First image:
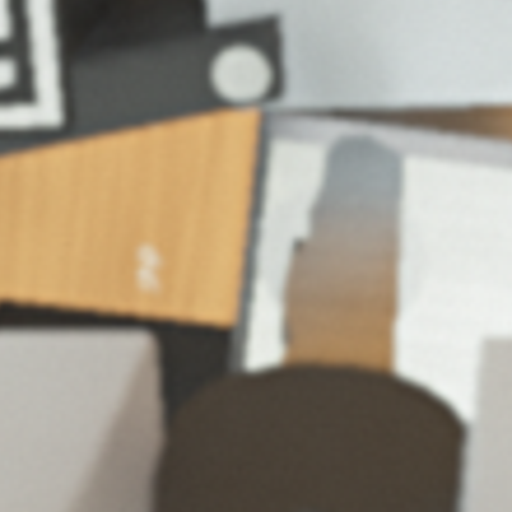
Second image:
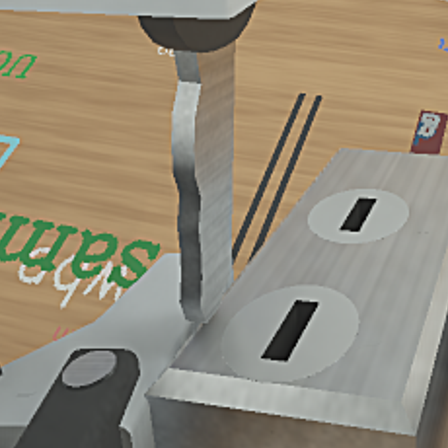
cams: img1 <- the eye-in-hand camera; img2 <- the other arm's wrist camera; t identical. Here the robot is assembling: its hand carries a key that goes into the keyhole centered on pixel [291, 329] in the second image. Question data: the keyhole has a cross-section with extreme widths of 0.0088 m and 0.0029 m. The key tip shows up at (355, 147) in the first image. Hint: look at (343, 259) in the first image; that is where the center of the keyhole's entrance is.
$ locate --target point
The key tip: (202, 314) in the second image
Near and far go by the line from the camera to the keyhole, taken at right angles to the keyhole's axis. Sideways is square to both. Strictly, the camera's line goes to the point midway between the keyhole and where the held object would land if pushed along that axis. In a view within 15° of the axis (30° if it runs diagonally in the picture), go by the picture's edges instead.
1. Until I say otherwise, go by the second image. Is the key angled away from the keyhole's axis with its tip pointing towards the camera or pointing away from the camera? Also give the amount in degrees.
2° towards
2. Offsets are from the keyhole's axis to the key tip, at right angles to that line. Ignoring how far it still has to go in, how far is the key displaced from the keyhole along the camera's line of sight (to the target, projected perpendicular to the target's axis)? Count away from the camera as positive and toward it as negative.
+5.2 mm
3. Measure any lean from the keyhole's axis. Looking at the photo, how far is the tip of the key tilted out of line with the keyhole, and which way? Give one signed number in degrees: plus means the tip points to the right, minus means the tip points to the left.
-6°
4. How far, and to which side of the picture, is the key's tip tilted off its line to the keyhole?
6° to the left
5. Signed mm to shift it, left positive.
-8.9 mm
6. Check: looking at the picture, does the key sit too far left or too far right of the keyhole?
Too far left
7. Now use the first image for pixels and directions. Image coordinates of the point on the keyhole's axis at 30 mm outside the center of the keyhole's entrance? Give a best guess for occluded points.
(284, 491)
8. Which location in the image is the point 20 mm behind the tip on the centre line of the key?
(339, 289)
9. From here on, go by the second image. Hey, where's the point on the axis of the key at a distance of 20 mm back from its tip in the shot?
(203, 142)
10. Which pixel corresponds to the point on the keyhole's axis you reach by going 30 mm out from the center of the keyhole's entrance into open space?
(272, 62)
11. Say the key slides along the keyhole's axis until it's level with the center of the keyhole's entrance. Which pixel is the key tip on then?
(202, 318)
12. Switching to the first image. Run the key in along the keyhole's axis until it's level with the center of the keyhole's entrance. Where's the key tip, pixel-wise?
(355, 145)
